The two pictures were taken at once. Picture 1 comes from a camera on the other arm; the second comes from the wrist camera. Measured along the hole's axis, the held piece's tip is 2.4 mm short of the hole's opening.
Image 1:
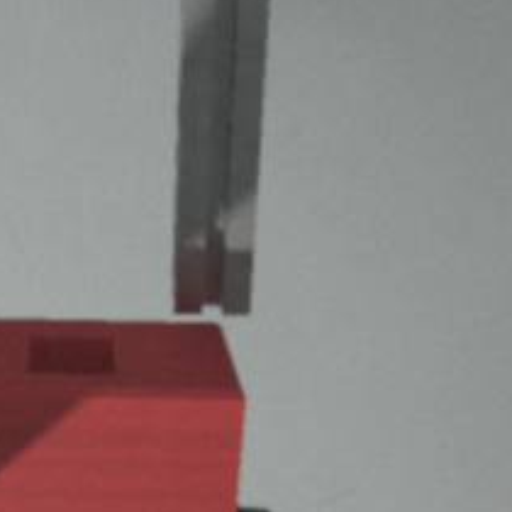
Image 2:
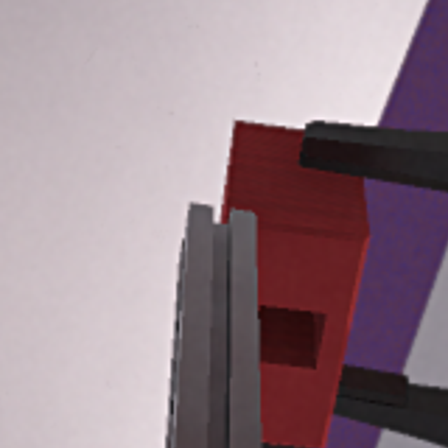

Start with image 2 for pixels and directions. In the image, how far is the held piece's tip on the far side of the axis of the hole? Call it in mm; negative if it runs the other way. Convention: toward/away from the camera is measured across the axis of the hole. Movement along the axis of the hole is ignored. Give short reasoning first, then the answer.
Image 2: leading end at (216, 235), hole at (288, 337)
Image 1: leading end at (209, 300), hole at (72, 355)
Let g be the gap along the axis, d the offset away from image 2's camera, and s the offset to the right in image 2
s ≈ -11.8 mm
In image 2 it looks -15.6 mm out along the axis: 0.56 g + 0.83 d + 0.04 s = -15.6
In image 1 it looks 7.9 mm out along the axis: 0.91 g - 0.05 d - 0.4 s = 7.9
Solving: g = 2.4 mm, d = -19.8 mm
Answer: -19.8

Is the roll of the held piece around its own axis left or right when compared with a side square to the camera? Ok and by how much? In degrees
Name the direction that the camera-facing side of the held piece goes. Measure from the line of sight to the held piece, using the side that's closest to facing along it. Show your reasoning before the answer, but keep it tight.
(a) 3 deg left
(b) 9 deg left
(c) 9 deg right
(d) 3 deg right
Across its leading end, its midline runs from (184, 230) to (249, 240)
Square to the camera, that would run from (183, 234) to (249, 236)
So it's rolled about 9° right
Answer: c

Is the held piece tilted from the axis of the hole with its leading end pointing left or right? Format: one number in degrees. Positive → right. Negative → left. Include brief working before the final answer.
Leading end at (216, 235)
30 mm back along its center line: (213, 353)
If it were straight, that would be at (206, 347)
The difference has a component of 7.9 px right
At about 7.61 px/mm, that's 7.9 / 7.61 = 1.0 mm
Its back end leans asin(1.0 / 30) = 2° that way, so its leading end points left
Answer: -2

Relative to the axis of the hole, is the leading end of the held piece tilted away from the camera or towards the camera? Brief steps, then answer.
If it were straight, the held piece would be seen about 29° from end-on
It's seen about 31° from end-on
Its back end leans 31 - 29 = 2° away from the camera, so its leading end points towards the camera
Answer: Towards

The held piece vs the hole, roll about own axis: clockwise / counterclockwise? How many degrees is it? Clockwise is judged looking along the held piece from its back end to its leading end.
Clockwise, 3 deg

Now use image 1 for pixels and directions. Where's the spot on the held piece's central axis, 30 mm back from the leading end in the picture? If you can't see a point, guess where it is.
(220, 78)

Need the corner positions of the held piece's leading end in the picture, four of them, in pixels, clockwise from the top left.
(171, 285), (243, 286), (250, 315), (173, 314)

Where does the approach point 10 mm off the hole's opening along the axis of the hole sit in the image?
(74, 279)

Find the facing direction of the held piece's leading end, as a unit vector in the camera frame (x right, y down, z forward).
[0.00, 0.92, 0.39]

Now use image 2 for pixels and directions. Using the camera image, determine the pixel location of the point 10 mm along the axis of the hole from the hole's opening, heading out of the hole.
(288, 373)

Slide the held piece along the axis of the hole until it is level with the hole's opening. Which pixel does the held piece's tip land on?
(217, 227)

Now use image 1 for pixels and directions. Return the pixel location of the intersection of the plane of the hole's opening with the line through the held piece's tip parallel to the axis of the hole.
(208, 316)
